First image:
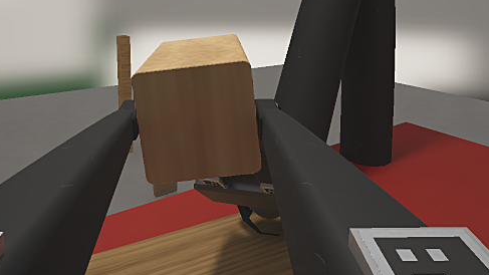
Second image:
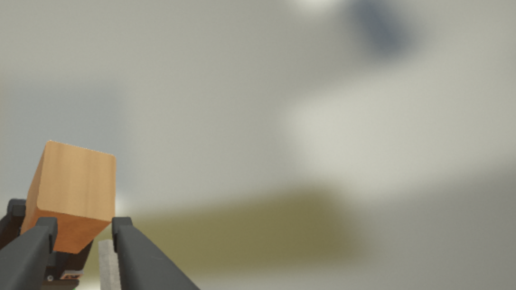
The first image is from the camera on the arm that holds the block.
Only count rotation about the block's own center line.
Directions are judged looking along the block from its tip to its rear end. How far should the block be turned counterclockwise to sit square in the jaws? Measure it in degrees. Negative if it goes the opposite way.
6.6

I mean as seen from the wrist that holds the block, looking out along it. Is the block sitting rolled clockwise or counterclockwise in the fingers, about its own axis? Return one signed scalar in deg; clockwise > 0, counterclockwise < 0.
-6.6

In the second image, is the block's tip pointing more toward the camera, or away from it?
Toward

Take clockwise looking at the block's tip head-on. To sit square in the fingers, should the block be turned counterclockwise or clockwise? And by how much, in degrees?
6.6° counterclockwise

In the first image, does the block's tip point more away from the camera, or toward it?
Away

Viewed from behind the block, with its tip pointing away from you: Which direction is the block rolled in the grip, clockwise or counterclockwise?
Counterclockwise
